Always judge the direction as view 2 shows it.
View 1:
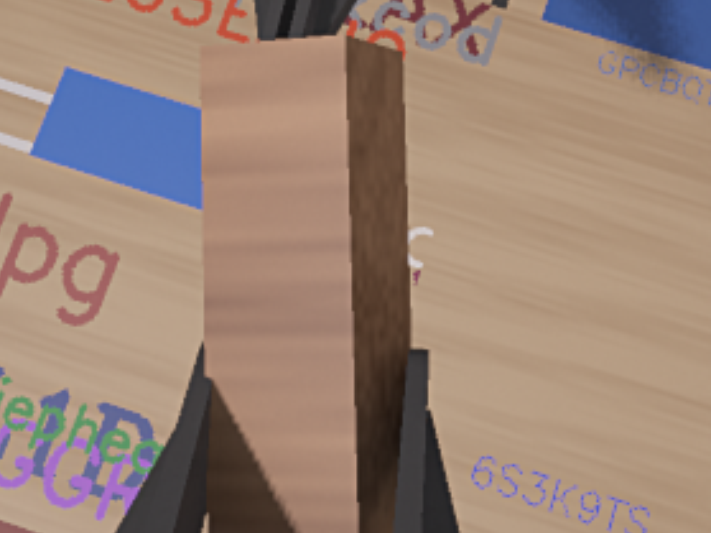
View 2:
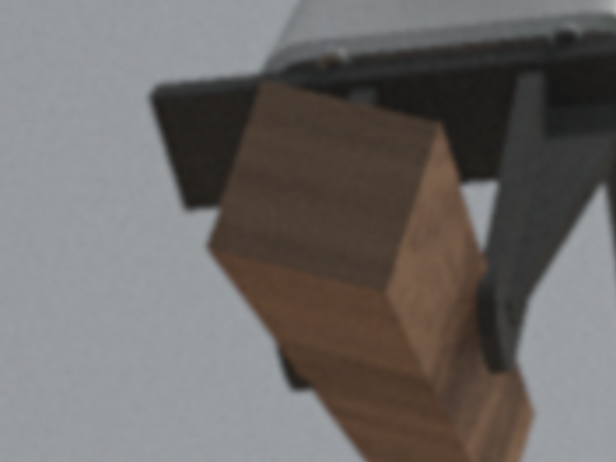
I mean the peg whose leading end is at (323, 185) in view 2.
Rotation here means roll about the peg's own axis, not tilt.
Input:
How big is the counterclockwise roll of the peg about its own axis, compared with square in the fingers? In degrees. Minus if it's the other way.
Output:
-18

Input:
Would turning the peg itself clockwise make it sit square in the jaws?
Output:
no
